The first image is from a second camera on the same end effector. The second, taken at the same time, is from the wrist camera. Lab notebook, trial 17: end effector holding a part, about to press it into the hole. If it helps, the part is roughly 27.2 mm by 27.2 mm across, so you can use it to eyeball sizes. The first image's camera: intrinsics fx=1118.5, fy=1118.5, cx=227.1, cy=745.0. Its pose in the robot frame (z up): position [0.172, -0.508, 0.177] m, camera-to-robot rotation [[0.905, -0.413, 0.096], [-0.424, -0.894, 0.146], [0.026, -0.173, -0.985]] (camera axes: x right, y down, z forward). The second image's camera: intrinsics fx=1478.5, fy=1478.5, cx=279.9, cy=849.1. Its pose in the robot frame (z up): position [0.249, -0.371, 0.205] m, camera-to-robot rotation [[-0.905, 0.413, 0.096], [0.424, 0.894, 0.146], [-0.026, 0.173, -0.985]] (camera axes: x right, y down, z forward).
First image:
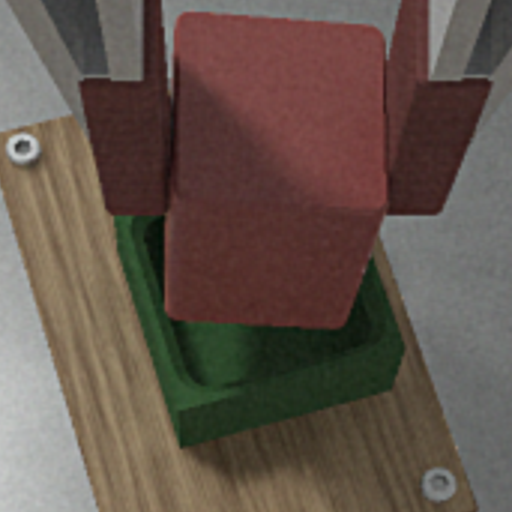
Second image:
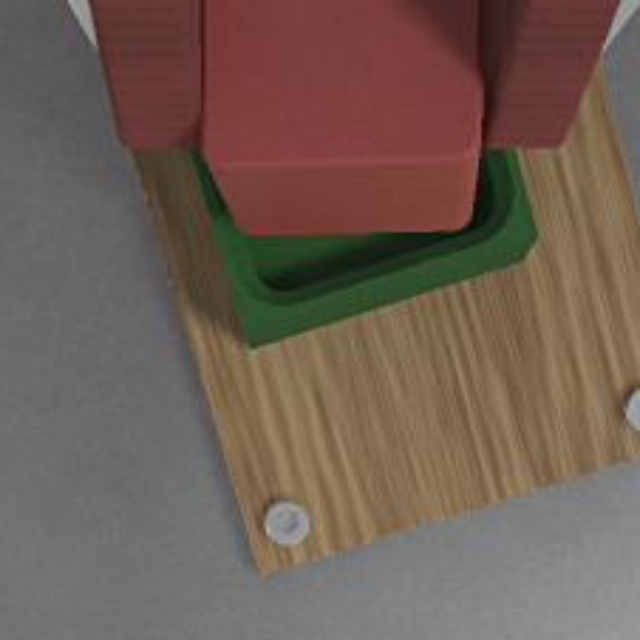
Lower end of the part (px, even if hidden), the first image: (255, 243)
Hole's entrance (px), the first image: (257, 274)
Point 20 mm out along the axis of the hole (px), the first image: (265, 189)
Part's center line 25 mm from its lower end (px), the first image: (279, 124)
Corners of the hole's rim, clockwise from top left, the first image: (137, 214), (319, 167), (379, 335), (192, 386)
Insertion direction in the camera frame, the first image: [-0.03, 0.17, 0.98]
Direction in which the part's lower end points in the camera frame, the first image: [-0.09, 0.16, 0.98]
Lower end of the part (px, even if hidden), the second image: (353, 108)
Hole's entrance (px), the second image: (346, 128)
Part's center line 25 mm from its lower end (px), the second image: (341, 23)
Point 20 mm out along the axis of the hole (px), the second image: (350, 70)
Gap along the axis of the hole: 7.9 mm
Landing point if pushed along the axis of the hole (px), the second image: (352, 129)
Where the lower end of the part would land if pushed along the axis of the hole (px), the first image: (253, 274)
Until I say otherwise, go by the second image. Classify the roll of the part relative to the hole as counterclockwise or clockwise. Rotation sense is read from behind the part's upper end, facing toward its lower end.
Clockwise
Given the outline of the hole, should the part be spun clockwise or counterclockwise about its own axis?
Counterclockwise
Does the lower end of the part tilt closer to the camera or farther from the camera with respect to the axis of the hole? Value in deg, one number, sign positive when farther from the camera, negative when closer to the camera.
-0.2
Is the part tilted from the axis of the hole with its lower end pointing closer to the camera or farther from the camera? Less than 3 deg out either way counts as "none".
none
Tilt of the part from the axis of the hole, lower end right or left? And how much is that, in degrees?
Right, 4.0 deg
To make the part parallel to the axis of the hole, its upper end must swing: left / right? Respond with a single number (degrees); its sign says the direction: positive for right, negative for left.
4.0
